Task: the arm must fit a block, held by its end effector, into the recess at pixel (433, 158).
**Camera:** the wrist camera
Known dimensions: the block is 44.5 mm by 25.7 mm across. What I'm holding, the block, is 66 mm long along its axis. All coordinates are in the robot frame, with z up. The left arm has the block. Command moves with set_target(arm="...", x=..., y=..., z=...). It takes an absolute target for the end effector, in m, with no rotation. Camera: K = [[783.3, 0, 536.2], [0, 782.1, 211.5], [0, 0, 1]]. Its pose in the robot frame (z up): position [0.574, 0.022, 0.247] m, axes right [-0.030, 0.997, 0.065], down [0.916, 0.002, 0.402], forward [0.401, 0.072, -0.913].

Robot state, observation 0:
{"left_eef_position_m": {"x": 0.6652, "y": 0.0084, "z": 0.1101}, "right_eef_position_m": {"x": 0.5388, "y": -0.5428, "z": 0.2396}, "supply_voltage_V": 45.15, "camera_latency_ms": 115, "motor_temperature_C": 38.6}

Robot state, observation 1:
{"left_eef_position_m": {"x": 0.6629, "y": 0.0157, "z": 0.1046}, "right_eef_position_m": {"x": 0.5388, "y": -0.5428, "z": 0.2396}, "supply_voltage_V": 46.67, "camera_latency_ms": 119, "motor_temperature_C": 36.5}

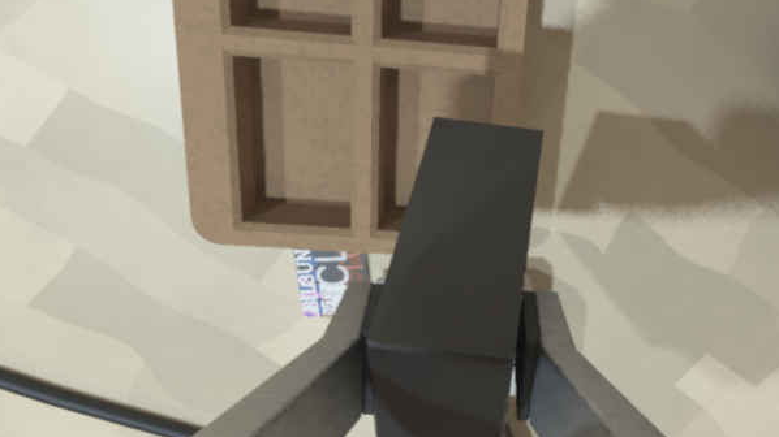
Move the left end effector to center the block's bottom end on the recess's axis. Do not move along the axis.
set_target(arm="left", x=0.6679, y=0.0006, z=0.1046)

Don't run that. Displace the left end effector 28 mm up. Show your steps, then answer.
Now at {"x": 0.6629, "y": 0.0157, "z": 0.1046}
Move by {"x": 0.0000, "y": 0.0000, "z": 0.0280}
x: 0.6629 + 0.0000 = 0.6629
y: 0.0157 + 0.0000 = 0.0157
z: 0.1046 + 0.0280 = 0.1326
Final answer: set_target(arm="left", x=0.6629, y=0.0157, z=0.1326)
